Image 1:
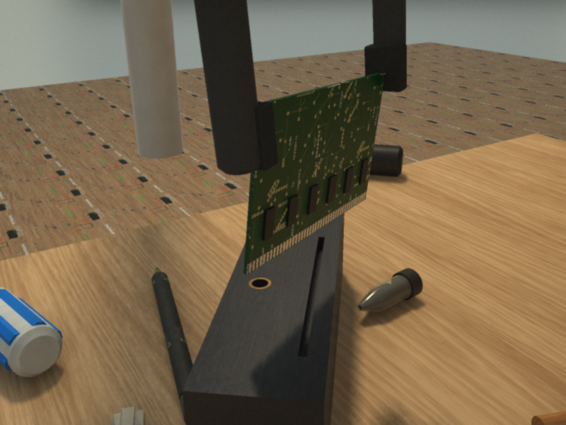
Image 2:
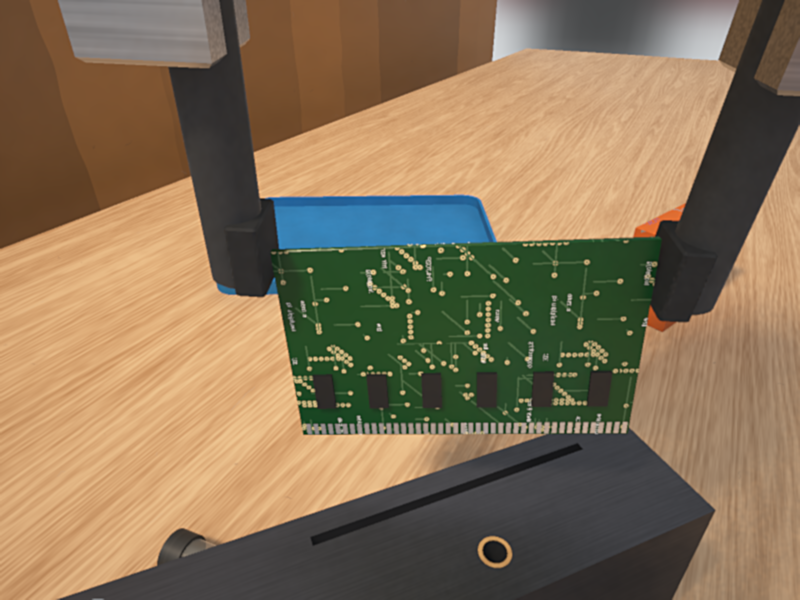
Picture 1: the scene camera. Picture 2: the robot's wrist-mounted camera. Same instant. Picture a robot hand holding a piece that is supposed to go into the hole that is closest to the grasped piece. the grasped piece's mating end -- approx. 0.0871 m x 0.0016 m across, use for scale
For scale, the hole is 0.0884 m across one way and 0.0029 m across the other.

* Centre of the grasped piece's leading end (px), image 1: [313, 230]
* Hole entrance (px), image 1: [313, 286]
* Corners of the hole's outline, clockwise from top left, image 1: [318, 237], [324, 237], [306, 355], [298, 354]
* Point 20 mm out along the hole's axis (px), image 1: [314, 240]
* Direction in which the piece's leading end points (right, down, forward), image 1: [-0.09, 0.91, 0.40]
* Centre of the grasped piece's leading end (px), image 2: [461, 432]
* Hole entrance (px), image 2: [457, 489]
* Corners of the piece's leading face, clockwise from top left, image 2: [311, 431], [617, 429], [619, 434], [310, 435]
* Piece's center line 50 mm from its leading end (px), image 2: [460, 263]
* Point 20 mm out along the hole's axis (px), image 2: [461, 441]
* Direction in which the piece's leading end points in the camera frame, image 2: [0.06, 0.89, 0.45]
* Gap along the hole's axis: 0.0238 m
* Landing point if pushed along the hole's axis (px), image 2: [456, 490]
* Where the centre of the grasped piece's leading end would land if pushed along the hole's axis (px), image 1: [313, 285]

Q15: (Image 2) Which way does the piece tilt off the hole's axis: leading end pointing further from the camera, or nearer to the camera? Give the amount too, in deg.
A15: Nearer, 4.7°

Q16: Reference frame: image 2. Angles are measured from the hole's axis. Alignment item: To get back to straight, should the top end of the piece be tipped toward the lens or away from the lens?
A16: The top end should be tipped 4.7° toward the lens.

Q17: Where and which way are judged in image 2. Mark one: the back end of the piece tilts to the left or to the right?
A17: left

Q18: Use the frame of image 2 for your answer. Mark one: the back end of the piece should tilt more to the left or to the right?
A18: right

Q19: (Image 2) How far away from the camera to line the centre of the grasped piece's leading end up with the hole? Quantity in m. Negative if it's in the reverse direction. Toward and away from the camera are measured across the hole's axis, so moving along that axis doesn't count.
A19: 0.0003

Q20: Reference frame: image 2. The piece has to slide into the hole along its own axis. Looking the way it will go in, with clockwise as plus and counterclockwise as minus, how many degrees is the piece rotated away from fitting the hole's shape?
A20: +25.3°

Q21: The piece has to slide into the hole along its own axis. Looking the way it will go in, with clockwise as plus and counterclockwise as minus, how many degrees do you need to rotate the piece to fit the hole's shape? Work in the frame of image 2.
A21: -25.3°
